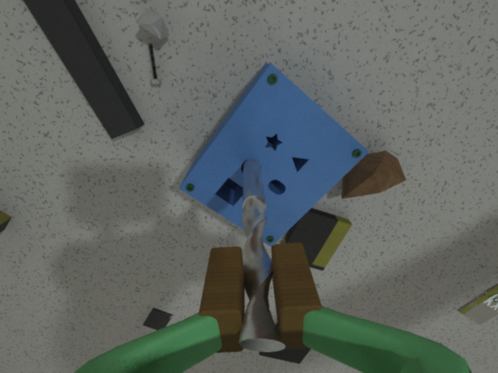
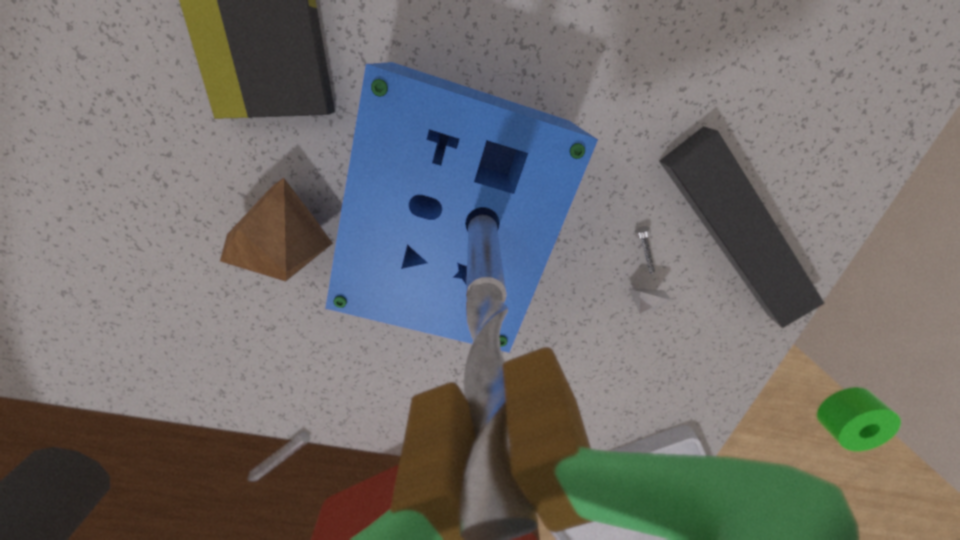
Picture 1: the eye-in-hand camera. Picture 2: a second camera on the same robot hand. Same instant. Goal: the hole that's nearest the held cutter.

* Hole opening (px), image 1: (251, 168)
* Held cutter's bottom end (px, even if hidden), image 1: (252, 166)
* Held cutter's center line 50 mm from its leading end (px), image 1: (254, 206)
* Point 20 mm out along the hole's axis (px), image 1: (251, 181)
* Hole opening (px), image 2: (482, 223)
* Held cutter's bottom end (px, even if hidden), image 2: (482, 228)
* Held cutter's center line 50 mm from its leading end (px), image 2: (486, 296)
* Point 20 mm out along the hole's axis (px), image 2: (483, 245)
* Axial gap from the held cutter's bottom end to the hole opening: 0.1 mm
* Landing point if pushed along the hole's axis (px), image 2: (482, 227)
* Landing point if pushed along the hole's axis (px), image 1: (252, 166)
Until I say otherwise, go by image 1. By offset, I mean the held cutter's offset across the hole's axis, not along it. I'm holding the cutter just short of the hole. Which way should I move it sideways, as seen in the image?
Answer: Left.
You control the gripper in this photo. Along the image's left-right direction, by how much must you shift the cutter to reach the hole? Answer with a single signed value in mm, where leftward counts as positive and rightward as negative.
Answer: +0.6 mm
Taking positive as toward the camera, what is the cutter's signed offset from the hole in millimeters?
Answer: +1.6 mm
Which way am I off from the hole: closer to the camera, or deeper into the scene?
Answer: Closer to the camera.
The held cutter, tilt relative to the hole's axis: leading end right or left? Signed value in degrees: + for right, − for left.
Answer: 0
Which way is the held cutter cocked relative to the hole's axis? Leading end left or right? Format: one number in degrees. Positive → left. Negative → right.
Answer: 0
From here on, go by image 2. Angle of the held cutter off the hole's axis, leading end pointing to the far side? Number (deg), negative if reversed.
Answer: 0
